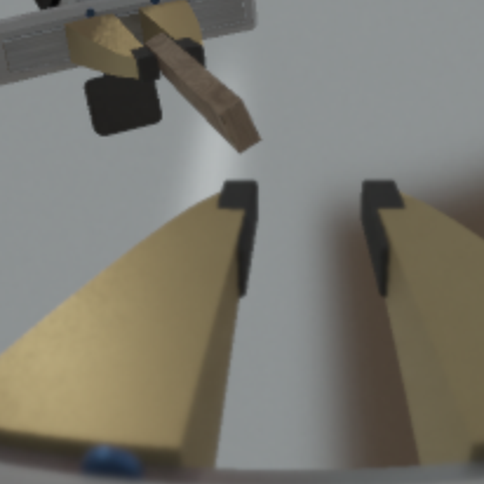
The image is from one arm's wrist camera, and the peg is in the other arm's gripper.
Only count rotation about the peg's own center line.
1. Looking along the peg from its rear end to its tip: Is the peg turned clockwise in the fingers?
Yes
